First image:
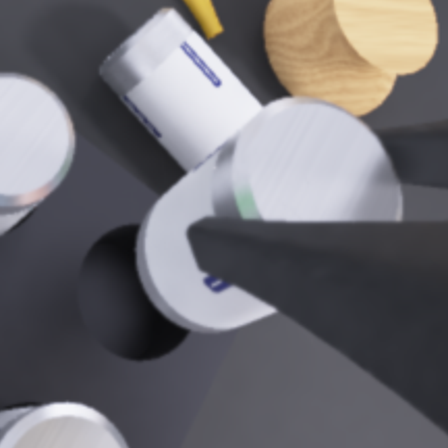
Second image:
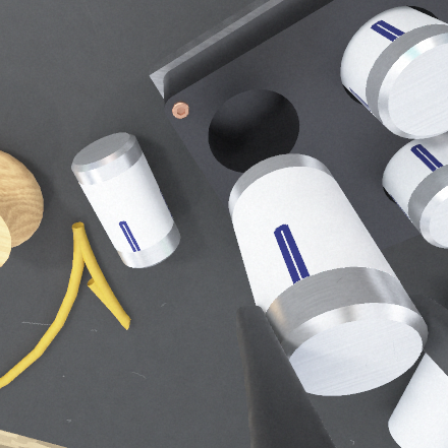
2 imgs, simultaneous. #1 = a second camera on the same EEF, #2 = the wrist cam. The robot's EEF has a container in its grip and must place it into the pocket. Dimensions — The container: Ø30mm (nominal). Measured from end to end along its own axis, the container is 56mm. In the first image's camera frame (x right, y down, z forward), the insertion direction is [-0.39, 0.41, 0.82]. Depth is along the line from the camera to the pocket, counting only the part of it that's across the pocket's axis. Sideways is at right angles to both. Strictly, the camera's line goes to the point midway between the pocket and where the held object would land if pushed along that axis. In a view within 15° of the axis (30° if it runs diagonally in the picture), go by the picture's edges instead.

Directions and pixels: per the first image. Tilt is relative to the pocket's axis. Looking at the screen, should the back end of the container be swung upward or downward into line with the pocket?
downward
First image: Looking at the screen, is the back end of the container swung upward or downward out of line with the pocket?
upward
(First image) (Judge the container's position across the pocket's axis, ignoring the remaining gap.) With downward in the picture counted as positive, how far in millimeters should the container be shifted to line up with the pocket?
+1.2 mm
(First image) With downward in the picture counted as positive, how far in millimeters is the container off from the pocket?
-1.2 mm
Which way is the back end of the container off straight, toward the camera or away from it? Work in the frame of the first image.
Toward the camera, by 3°.
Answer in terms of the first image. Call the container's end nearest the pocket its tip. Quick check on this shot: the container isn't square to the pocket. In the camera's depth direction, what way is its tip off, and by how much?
Away from the camera, 3°
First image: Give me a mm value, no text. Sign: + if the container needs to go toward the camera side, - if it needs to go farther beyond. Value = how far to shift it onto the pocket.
-0.7
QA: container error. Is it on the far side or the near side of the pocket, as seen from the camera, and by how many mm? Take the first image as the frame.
Near side, 0.7 mm
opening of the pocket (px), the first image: x=140, y=290
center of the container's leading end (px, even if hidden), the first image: x=201, y=258
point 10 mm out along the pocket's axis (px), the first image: x=155, y=284
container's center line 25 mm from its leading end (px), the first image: x=248, y=229
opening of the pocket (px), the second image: x=253, y=133
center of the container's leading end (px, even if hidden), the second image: x=279, y=194
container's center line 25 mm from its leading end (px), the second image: x=305, y=253
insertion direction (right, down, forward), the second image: [0.01, -0.58, 0.81]
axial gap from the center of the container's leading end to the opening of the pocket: 39.1 mm
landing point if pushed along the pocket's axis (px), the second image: x=254, y=136
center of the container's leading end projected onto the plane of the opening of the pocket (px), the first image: x=136, y=286
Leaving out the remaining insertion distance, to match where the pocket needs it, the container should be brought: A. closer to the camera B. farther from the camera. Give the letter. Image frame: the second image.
A
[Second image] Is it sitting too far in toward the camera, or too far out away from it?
Too far out away from it
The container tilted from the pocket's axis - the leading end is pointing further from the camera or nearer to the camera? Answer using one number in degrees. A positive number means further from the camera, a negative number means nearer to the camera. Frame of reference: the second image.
-5
